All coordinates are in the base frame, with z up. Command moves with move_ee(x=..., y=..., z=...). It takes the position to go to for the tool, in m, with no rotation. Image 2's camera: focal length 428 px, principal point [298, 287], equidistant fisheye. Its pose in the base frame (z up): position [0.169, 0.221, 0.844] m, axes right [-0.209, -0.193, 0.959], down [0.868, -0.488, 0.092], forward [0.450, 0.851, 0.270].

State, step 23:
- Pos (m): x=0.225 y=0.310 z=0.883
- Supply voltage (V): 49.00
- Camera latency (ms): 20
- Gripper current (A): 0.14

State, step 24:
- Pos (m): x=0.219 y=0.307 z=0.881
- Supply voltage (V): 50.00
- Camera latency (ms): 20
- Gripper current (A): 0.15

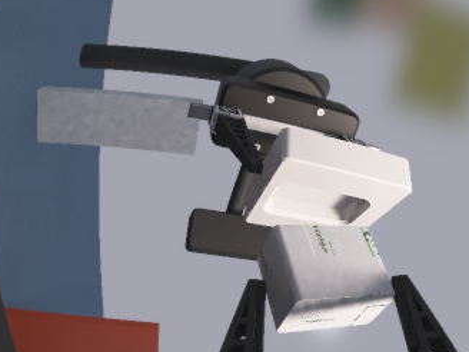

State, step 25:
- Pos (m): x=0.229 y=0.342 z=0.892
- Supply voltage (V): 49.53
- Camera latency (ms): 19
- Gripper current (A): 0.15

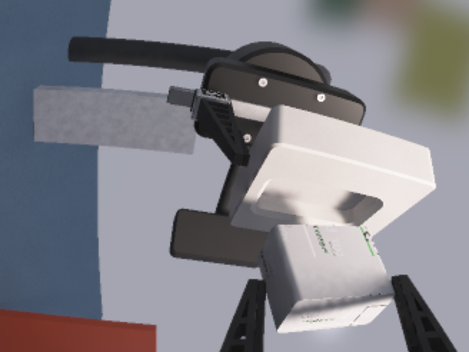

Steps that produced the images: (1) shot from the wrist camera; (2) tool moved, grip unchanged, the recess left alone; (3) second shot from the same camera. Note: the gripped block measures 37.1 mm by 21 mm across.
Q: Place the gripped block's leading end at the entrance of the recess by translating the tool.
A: move_ee(x=0.218, y=0.353, z=0.894)
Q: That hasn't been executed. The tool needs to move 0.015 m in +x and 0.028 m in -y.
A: move_ee(x=0.244, y=0.314, z=0.892)
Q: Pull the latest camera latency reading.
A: 19 ms
